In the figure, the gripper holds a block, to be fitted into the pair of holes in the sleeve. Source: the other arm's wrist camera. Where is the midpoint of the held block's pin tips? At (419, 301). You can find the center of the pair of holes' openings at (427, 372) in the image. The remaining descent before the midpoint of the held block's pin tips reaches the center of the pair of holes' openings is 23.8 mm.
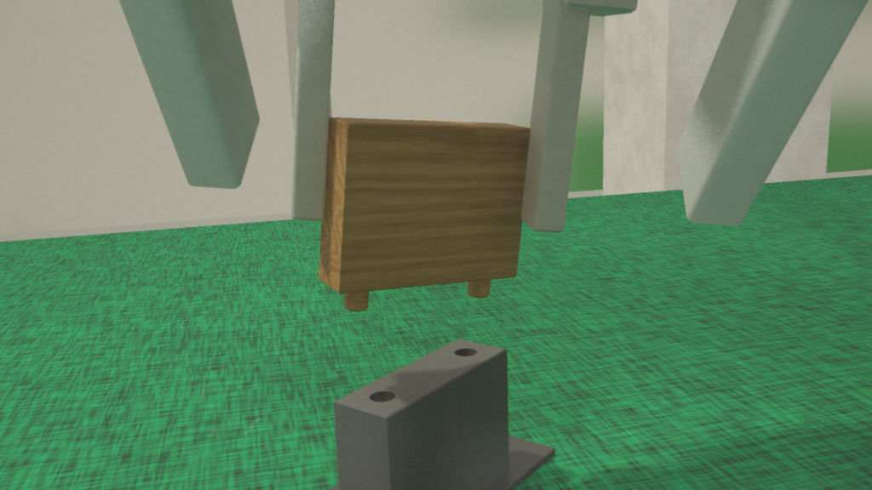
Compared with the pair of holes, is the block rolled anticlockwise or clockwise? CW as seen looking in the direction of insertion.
Clockwise
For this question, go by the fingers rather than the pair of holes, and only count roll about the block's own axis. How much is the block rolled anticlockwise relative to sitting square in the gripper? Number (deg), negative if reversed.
23
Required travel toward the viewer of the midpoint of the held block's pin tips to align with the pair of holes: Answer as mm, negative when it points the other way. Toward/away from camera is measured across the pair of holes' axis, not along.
-2.5
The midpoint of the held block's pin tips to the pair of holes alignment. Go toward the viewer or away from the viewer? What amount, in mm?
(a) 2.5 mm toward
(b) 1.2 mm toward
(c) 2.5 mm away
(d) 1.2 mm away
c
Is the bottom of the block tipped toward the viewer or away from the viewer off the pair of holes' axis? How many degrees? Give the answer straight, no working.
Away, 1°
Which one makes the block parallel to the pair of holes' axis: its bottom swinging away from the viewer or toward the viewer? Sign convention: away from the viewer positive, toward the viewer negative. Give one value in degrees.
-1
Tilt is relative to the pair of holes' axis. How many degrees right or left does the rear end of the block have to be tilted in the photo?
7° left.
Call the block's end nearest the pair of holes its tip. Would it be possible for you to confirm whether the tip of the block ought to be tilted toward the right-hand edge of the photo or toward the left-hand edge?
It ought to be tilted toward the right-hand edge.
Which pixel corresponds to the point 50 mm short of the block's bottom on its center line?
(433, 134)
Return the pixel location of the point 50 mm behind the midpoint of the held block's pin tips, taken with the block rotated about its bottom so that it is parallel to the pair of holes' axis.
(412, 133)
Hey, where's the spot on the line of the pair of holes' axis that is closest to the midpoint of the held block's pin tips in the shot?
(424, 299)
